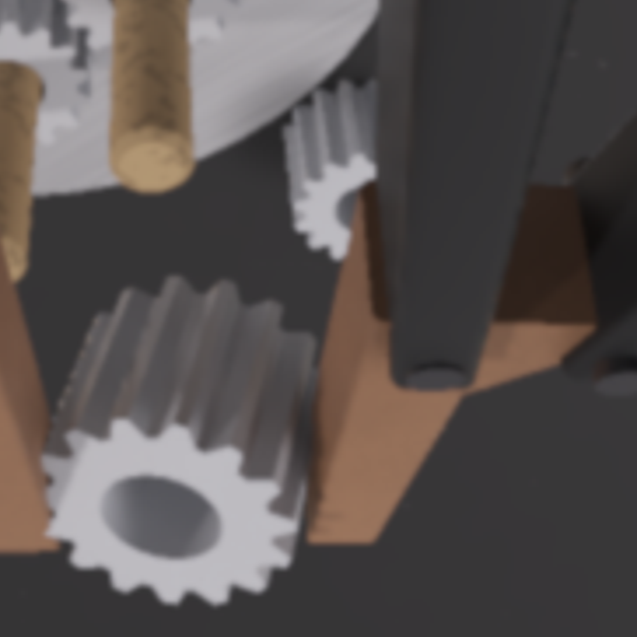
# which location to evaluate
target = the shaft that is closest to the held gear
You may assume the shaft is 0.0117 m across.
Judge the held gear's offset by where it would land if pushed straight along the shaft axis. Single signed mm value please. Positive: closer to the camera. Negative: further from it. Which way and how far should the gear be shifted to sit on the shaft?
-1.9

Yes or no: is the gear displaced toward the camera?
Yes

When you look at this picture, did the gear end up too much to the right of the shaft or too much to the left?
right

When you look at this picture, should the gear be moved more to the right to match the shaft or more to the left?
left

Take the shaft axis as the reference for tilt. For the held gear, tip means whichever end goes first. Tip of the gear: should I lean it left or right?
Left.

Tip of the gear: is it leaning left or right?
Right.

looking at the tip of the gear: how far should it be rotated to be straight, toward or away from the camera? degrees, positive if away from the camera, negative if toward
-7°
